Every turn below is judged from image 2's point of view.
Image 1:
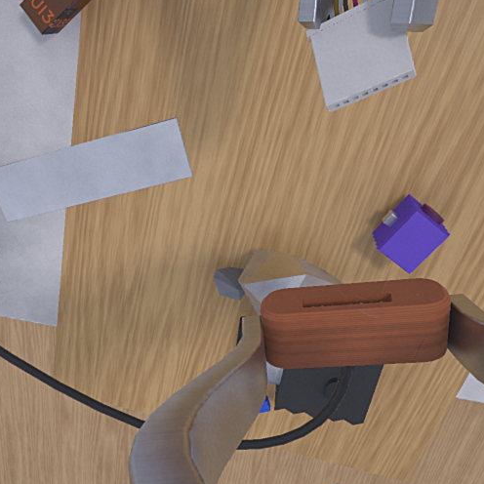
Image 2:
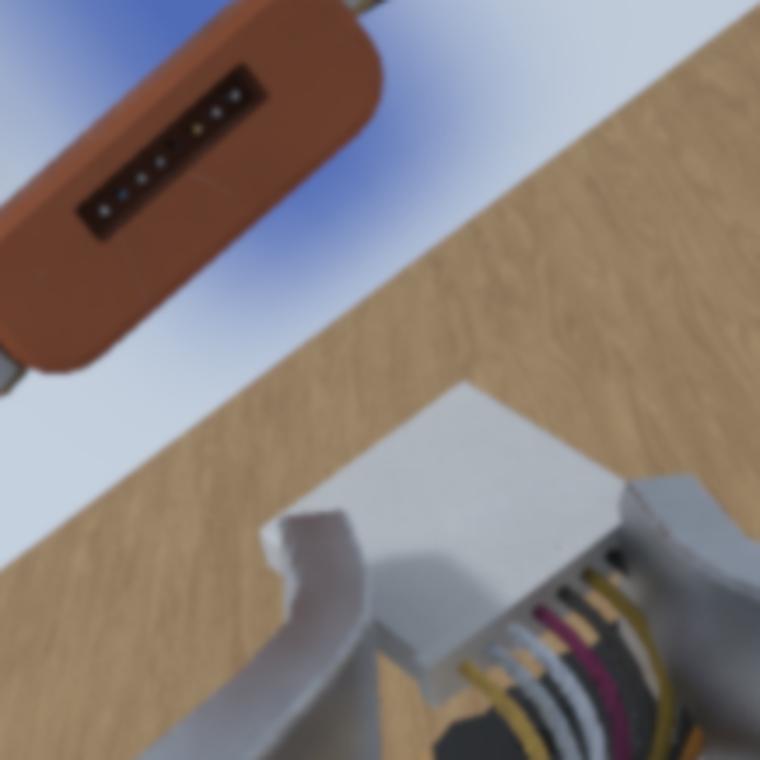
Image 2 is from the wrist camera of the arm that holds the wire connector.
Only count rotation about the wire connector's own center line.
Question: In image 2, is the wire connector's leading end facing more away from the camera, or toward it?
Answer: away
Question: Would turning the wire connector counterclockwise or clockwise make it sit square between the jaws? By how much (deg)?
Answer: clockwise, 11°
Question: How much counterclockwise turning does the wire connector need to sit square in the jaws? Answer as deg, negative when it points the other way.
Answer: -11
